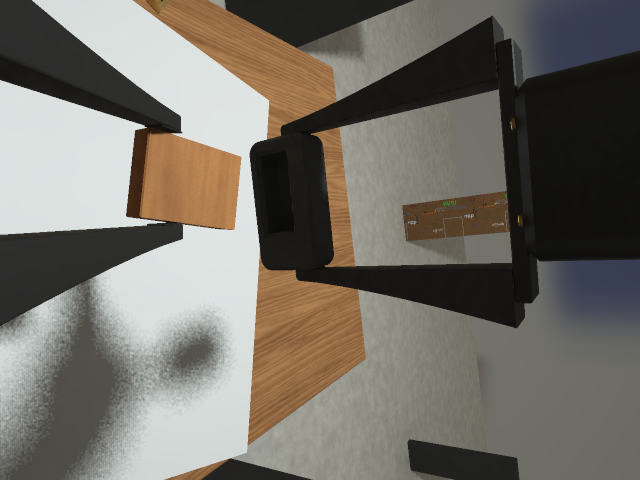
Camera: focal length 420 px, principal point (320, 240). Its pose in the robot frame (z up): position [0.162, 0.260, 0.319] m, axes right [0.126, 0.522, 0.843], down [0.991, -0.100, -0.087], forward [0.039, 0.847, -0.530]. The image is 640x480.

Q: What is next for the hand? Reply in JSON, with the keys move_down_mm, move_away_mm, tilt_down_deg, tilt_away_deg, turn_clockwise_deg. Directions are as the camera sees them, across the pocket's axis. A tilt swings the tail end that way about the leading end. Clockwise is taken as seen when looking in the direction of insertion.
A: {"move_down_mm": 0.3, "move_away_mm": -2.0, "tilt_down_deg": 11, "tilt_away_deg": -2, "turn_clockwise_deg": -6}
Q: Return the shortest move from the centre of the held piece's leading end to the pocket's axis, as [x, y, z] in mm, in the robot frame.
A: [0.6, -0.1, 2.0]
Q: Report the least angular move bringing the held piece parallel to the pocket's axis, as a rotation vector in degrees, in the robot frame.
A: [0, -1, 11]
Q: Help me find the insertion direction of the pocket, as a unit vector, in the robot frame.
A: [0.00, 1.00, 0.06]
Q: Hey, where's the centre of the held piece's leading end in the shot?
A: (231, 193)
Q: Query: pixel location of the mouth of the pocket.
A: (274, 193)
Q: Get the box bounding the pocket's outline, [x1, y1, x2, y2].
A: [257, 150, 292, 233]
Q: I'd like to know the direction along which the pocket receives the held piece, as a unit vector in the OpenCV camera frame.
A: [0.57, -0.11, 0.81]
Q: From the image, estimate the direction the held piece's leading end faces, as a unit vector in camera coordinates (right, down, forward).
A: [0.59, 0.08, 0.80]
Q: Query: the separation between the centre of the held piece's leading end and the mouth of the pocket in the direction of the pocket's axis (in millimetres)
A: 28.1
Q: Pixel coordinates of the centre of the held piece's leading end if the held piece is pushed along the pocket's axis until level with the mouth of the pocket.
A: (271, 192)
